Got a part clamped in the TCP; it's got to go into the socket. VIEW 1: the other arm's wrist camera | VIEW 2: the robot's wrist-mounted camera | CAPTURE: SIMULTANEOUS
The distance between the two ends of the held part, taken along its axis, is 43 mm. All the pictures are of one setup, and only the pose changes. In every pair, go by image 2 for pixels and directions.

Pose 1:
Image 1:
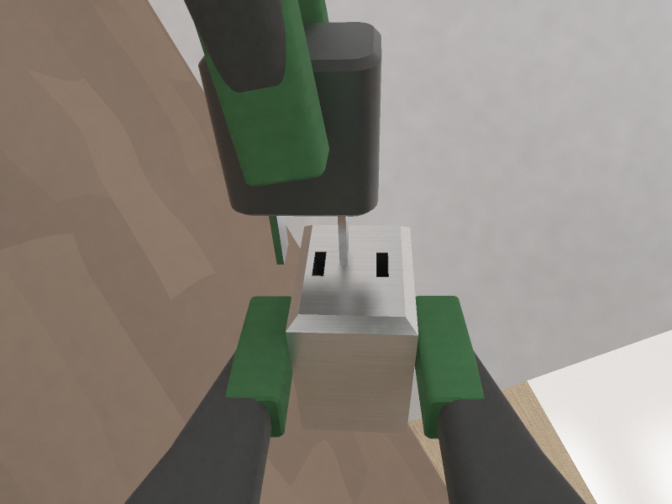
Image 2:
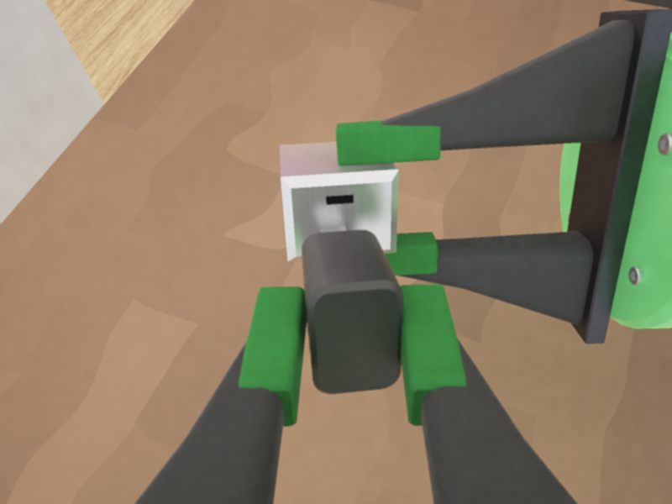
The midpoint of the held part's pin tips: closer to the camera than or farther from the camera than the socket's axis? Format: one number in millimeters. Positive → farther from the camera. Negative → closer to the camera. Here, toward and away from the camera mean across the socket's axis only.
7.1

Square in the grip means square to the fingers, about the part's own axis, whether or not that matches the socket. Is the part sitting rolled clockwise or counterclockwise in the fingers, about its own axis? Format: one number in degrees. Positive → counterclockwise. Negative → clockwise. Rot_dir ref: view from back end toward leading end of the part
0
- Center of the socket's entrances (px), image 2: [340, 222]
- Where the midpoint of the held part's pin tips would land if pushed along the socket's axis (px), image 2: [333, 249]
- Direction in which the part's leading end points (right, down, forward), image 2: [-0.11, -0.43, 0.89]

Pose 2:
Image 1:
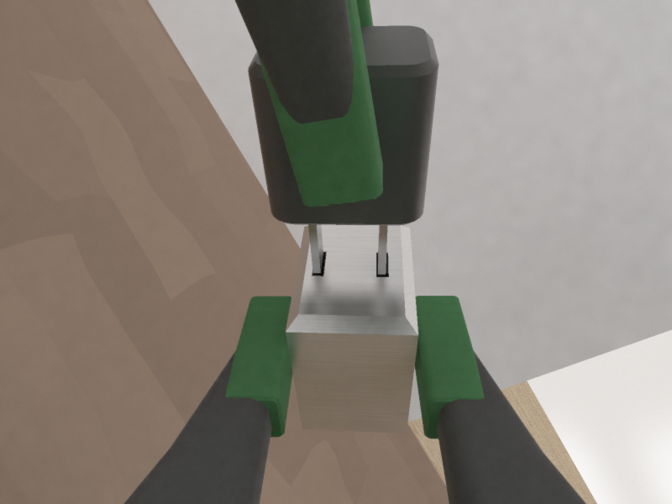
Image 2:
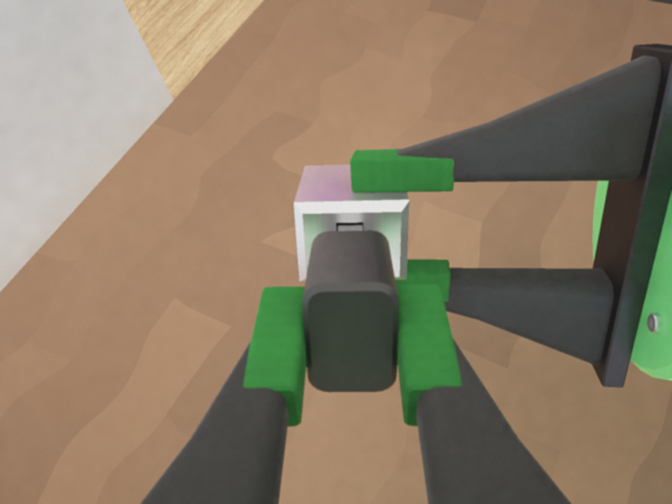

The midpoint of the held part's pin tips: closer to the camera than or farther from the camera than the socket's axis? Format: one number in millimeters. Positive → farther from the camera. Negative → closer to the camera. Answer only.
0.2

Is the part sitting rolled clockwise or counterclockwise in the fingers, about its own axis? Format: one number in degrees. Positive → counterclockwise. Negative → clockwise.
0
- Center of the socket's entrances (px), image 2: [350, 248]
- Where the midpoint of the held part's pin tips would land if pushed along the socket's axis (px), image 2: [350, 248]
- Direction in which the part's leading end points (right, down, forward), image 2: [0.03, -0.44, 0.90]

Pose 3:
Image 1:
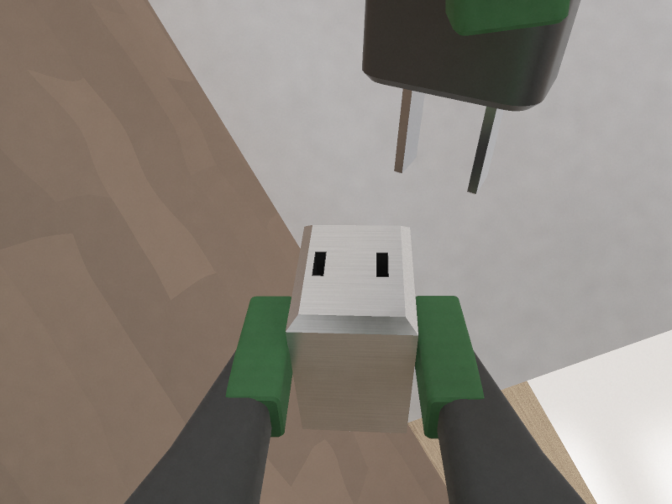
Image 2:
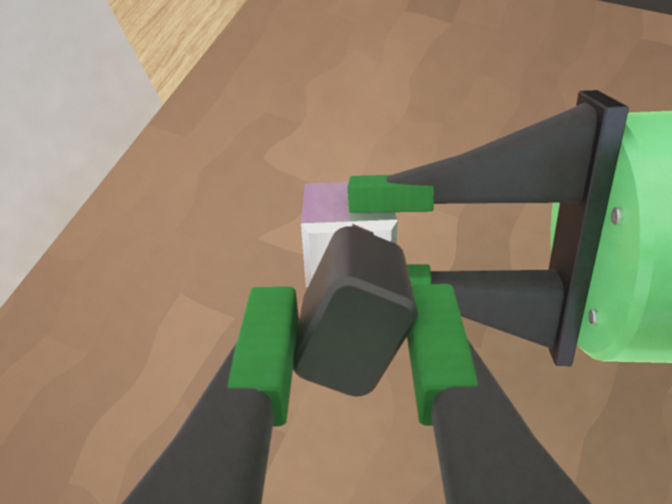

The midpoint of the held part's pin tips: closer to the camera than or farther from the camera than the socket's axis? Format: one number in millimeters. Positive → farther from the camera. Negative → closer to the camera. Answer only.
-15.4

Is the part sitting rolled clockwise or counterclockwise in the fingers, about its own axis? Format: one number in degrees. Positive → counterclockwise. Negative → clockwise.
-25
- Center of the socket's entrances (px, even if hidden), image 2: [348, 260]
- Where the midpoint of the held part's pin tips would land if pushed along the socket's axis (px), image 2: [348, 216]
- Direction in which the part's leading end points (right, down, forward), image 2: [0.03, -0.44, 0.90]

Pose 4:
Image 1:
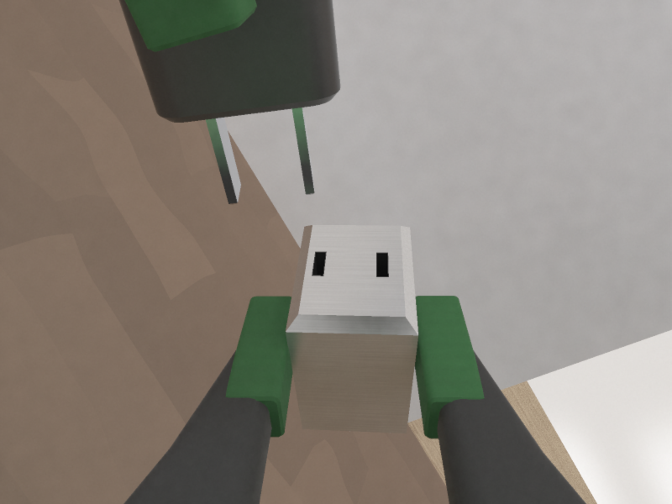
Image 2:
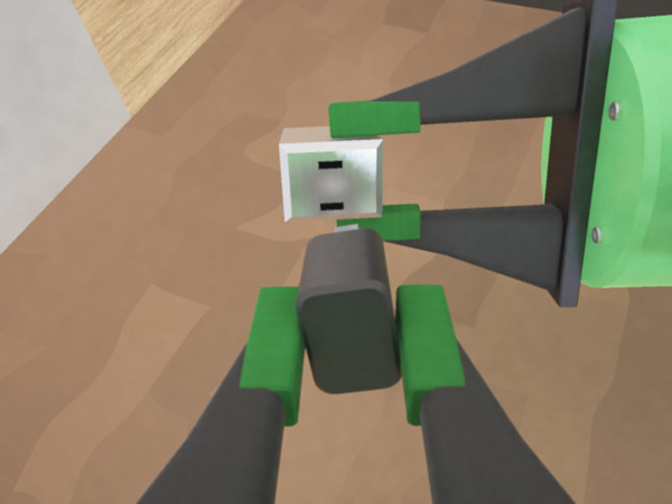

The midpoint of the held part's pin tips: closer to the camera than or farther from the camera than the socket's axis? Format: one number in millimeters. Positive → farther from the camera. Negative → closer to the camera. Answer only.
13.1

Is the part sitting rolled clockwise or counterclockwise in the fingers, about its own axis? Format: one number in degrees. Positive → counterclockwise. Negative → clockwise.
8
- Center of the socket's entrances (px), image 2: [331, 186]
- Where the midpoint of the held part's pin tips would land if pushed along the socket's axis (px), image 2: [344, 225]
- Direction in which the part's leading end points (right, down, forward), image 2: [0.03, -0.44, 0.90]
